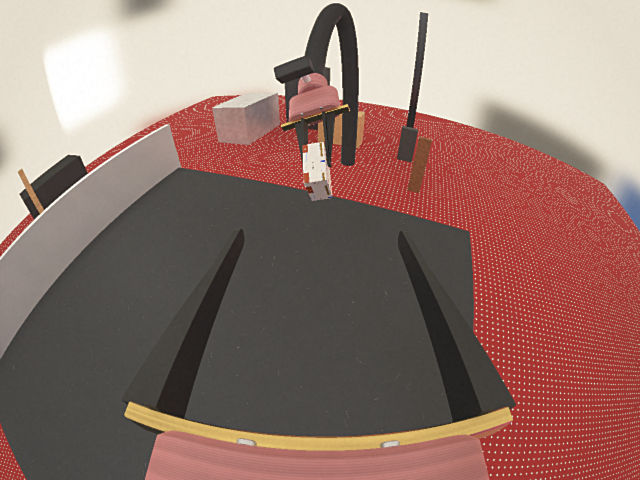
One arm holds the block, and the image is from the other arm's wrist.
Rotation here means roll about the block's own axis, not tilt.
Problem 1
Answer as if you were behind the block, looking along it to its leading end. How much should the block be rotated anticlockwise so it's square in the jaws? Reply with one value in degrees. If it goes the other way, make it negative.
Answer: -9
